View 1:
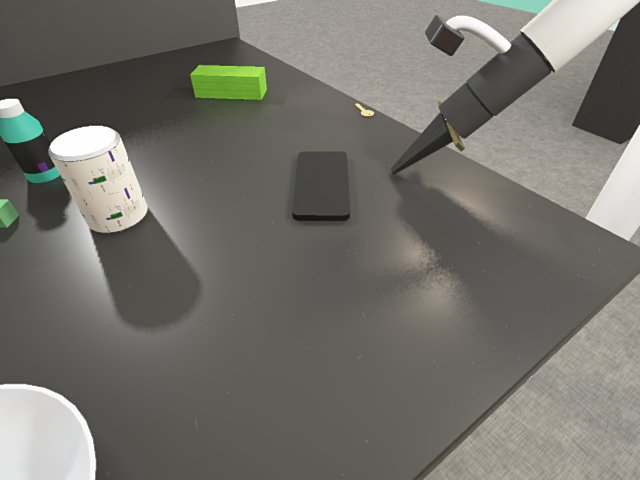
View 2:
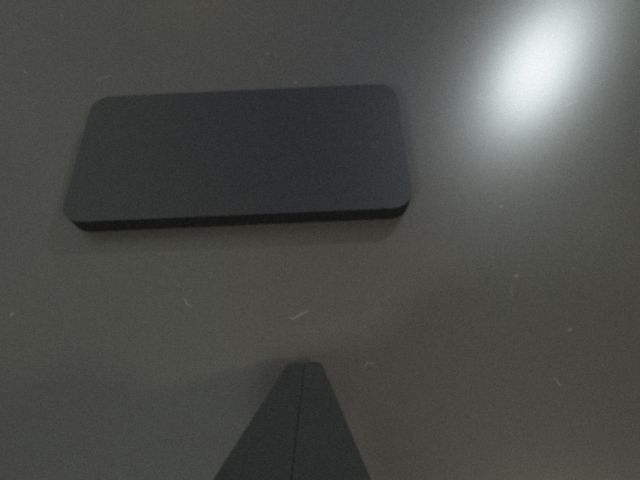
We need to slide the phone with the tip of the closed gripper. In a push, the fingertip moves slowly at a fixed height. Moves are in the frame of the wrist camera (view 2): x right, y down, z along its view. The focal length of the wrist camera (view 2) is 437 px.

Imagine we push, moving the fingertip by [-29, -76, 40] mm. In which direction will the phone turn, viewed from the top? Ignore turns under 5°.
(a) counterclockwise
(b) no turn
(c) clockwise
b

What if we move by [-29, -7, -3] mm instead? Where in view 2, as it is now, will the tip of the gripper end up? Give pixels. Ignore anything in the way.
[225, 350]
